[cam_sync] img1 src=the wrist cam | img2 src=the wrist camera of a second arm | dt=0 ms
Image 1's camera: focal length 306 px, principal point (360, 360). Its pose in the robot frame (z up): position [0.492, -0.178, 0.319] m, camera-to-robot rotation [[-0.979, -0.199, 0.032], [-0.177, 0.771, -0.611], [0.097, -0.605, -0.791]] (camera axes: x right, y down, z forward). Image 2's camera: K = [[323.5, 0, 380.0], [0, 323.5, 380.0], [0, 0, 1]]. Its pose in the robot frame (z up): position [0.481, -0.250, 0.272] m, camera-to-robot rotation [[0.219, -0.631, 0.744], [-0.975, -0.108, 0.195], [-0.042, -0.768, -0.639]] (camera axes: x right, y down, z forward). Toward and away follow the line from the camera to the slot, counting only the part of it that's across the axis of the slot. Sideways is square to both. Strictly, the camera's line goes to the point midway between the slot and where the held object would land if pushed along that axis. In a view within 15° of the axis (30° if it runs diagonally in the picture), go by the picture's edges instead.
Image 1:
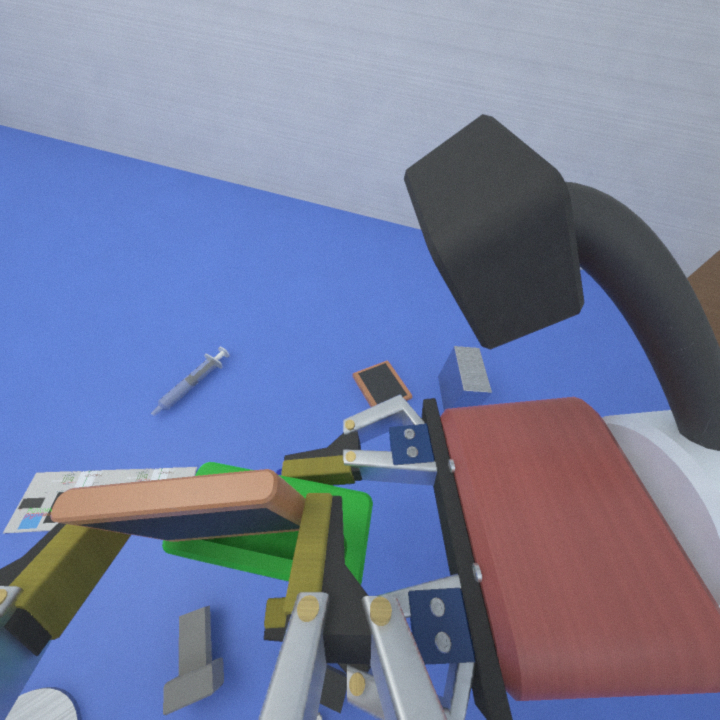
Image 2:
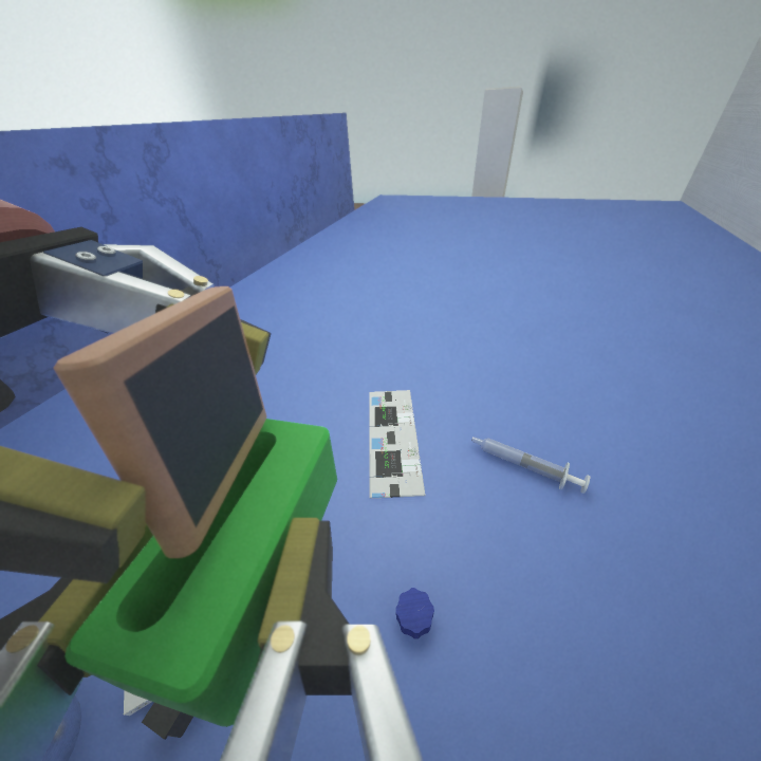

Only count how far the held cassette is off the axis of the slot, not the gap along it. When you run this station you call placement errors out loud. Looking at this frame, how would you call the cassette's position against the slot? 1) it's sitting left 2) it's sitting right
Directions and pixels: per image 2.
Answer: 2

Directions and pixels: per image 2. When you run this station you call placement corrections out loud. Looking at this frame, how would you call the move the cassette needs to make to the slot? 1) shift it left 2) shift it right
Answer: 1

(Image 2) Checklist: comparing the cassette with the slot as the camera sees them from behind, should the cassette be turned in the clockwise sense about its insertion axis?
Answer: Yes

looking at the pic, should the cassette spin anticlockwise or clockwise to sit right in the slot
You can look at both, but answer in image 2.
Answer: clockwise

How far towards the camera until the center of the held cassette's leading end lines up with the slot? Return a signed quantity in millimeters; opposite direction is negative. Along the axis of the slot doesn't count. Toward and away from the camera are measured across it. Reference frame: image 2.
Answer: 4.1

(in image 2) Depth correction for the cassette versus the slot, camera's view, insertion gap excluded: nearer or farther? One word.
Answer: nearer

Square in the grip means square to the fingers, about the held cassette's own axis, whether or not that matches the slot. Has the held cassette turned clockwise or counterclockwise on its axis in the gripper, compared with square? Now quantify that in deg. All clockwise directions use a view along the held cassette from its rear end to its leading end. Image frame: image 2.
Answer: counterclockwise, 5°

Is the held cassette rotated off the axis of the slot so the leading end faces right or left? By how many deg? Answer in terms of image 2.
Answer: left, 4°

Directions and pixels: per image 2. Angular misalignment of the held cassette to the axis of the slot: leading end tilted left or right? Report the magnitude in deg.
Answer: left, 4°

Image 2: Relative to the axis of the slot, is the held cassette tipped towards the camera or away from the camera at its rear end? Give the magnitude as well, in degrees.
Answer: away, 7°

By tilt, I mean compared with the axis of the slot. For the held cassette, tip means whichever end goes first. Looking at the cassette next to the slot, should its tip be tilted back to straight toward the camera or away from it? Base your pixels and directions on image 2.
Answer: Its tip should be tilted back away from the camera.
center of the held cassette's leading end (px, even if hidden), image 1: (243, 523)
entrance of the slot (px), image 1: (268, 535)
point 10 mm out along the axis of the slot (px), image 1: (262, 530)
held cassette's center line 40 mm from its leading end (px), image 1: (177, 500)
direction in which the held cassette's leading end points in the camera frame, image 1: [0.10, 0.58, 0.81]
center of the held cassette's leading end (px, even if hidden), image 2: (228, 469)
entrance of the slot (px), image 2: (214, 506)
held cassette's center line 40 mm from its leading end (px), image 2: (179, 338)
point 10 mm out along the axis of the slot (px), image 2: (201, 484)
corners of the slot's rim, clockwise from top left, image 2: (251, 430), (281, 434), (150, 636), (105, 622)
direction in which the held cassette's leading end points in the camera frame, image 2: [0.06, 0.88, 0.47]
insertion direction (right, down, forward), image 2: [0.03, 0.81, 0.59]
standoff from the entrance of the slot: 6.0 mm
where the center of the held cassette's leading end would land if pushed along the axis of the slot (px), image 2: (235, 482)
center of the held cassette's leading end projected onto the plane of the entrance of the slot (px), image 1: (247, 526)

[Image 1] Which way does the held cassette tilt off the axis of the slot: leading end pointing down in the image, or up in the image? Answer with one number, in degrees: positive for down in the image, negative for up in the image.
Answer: -2

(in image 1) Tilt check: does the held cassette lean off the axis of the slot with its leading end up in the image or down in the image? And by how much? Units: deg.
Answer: up, 2°
